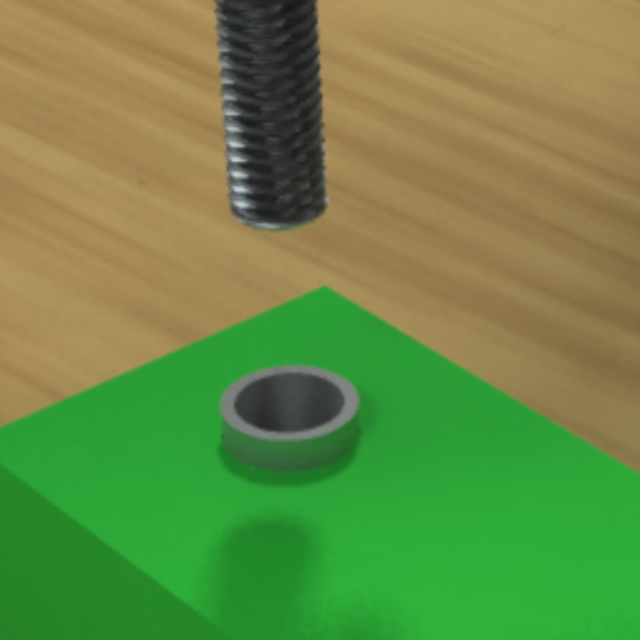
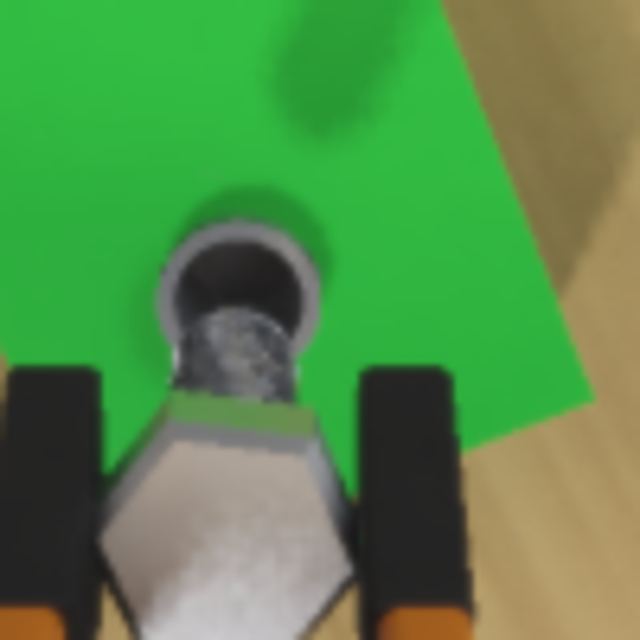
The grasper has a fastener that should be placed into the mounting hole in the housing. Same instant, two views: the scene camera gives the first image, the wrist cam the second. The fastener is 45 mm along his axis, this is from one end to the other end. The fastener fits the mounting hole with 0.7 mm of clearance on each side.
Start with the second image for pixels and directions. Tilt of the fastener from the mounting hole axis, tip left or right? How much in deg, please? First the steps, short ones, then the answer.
Tip at [234, 367]
30 mm back along its center line: [229, 481]
If it were straight, that would be at [226, 477]
The difference has a component of 2.2 px right
At about 14.86 px/mm, that's 2.2 / 14.86 = 0.1 mm
Its tail end leans asin(0.1 / 30) = 0° that way
Answer: 0 degrees
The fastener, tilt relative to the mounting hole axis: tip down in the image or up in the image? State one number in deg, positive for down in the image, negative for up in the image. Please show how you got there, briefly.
Tip at [234, 367]
30 mm back along its center line: [229, 481]
If it were straight, that would be at [226, 477]
The difference has a component of 3.8 px down in the image
At about 14.23 px/mm, that's 3.8 / 14.23 = 0.3 mm
Its tail end leans asin(0.3 / 30) = 1° that way, so its tip points up in the image
Answer: -1
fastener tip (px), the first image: [278, 209]
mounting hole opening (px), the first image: [289, 402]
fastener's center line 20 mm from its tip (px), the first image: [266, 21]
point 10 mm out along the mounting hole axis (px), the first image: [284, 319]
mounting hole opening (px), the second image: [239, 302]
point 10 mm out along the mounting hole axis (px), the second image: [237, 329]
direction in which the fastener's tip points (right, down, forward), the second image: [-0.01, -0.29, 0.96]
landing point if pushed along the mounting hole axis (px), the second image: [238, 304]
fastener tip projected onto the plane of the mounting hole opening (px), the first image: [289, 401]
